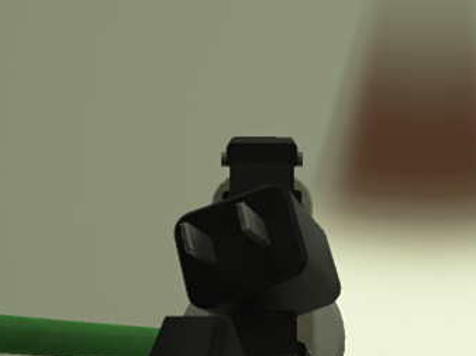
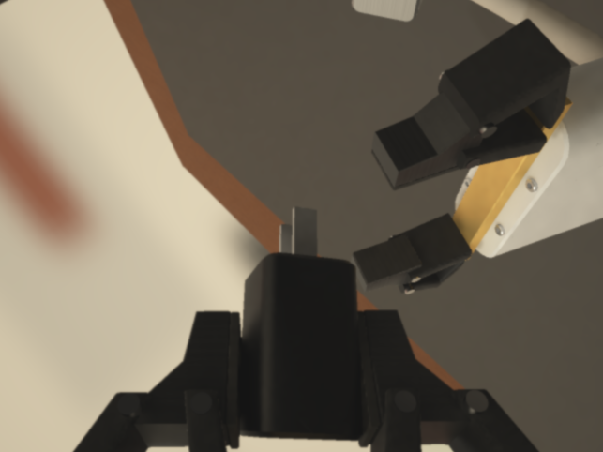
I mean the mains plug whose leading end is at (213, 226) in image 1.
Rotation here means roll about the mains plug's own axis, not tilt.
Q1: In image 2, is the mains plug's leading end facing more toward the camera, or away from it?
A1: away

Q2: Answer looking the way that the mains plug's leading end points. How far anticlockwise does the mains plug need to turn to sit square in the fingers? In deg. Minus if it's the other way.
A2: 14
